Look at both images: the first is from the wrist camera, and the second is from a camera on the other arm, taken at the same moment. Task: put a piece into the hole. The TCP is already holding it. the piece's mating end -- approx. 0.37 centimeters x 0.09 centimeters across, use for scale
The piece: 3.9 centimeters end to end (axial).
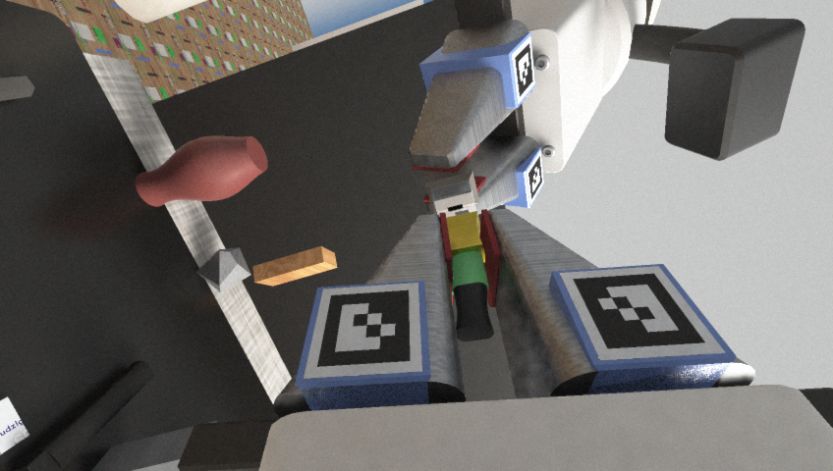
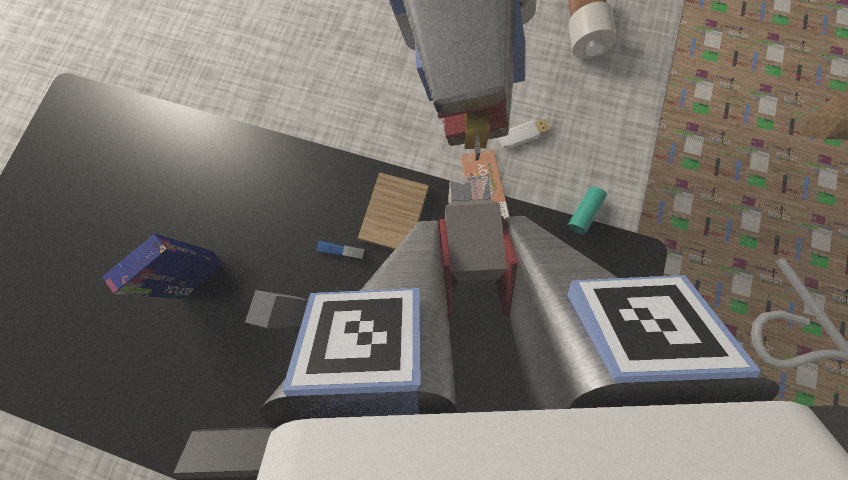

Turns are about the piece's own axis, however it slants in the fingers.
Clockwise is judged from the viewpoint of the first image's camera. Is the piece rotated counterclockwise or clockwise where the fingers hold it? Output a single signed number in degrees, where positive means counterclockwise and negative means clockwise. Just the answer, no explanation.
12
